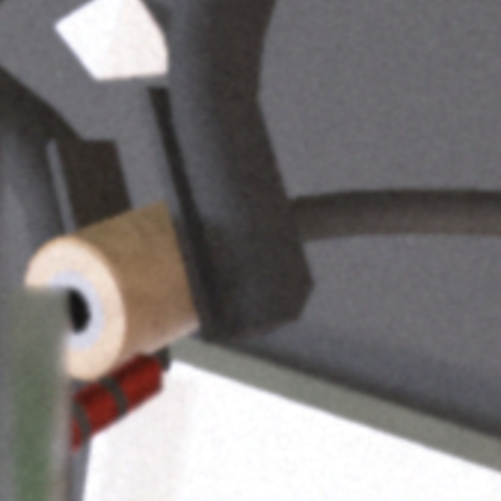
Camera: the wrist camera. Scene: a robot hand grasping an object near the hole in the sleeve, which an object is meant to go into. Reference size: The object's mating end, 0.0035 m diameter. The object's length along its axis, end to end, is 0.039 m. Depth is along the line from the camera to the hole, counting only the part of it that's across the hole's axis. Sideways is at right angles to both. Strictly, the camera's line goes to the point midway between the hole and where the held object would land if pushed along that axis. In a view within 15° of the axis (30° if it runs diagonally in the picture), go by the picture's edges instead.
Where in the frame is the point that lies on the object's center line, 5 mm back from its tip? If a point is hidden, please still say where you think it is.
(104, 402)
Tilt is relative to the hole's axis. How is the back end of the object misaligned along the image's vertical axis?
Tilted down
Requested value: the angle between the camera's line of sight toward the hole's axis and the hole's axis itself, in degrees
45°
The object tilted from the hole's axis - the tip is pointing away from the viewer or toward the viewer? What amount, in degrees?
toward, 14°
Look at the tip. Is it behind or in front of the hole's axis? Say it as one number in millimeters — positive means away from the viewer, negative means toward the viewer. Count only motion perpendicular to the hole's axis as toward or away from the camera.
-5.8
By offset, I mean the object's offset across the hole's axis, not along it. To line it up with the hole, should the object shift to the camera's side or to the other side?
the other side
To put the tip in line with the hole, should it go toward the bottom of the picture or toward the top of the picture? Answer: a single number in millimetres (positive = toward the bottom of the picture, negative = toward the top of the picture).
-6.7
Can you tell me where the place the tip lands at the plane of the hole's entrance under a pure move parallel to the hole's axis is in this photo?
(157, 368)
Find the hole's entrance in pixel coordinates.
(73, 309)
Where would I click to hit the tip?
(153, 370)
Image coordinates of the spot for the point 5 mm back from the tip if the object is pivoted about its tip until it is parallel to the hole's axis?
(111, 393)
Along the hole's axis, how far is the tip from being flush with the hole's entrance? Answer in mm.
0.5 mm
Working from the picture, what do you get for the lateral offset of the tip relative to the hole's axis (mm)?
8.9 mm
